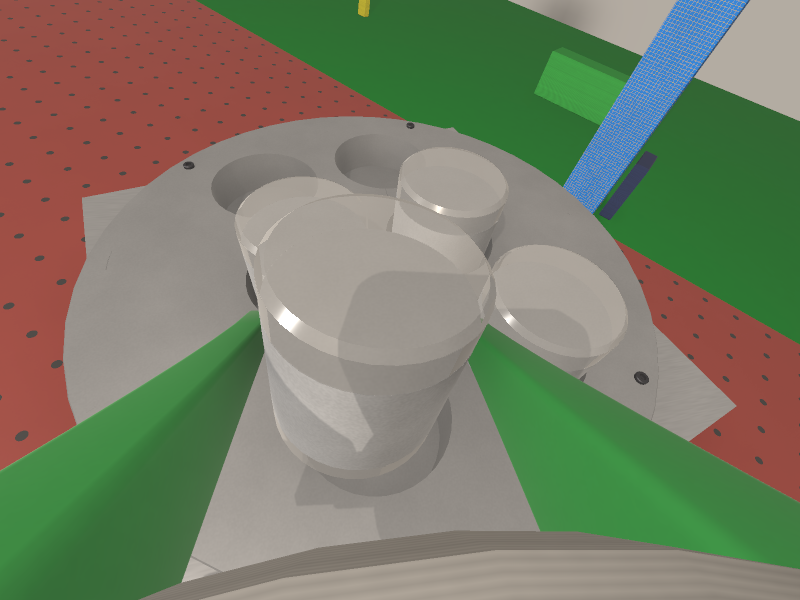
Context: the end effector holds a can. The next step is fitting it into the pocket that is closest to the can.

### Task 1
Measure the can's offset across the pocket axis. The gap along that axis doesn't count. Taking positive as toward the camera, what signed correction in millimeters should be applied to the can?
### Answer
-3.6 mm
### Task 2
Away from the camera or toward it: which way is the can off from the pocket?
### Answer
toward
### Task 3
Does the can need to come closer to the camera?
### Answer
No.
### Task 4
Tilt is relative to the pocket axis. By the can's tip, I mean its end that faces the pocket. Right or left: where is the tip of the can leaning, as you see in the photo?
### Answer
left
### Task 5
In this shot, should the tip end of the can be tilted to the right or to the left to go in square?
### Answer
It should be tilted to the right.
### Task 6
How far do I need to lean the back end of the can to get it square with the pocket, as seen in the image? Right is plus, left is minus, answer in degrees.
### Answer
-3°
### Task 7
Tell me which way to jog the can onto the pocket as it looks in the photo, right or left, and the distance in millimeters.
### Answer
Right, 7.6 millimeters
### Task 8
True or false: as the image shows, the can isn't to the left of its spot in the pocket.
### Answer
False
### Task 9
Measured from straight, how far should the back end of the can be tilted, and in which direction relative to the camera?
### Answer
7°, toward the camera
